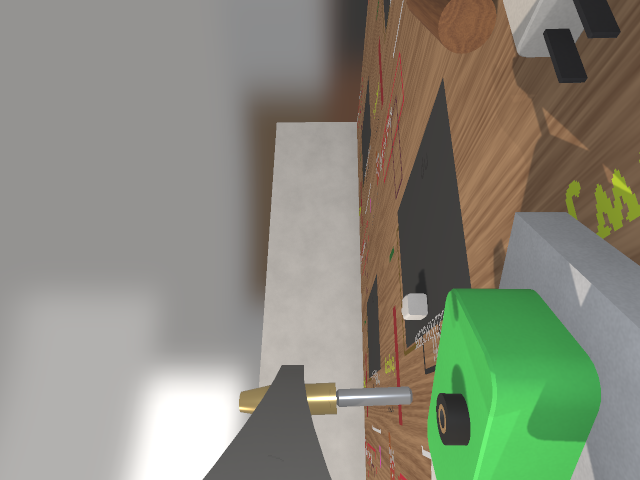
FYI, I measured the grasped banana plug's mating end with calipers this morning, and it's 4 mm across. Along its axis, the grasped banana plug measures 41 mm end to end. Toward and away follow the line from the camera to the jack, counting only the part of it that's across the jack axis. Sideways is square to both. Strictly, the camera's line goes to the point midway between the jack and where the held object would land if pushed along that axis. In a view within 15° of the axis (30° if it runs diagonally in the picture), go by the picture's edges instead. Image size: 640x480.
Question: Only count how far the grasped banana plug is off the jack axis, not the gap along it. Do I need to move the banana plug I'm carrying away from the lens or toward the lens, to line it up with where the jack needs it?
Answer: I need to move it away from the lens.

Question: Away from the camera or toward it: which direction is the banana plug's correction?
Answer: Away from the camera.

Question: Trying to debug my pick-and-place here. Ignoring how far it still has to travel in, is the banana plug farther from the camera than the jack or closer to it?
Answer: Closer

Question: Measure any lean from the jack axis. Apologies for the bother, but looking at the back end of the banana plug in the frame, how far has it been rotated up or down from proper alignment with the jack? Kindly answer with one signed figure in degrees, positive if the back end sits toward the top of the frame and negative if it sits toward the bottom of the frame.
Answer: -3°

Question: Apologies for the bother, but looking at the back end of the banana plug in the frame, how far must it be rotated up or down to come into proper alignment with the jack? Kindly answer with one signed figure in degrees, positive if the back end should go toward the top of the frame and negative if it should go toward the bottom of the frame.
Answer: +3°

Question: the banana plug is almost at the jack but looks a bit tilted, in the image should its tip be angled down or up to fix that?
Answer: its tip should be angled down.

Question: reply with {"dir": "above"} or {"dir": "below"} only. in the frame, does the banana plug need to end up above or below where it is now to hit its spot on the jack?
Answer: {"dir": "below"}

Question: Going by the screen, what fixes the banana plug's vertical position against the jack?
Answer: Bring it lower
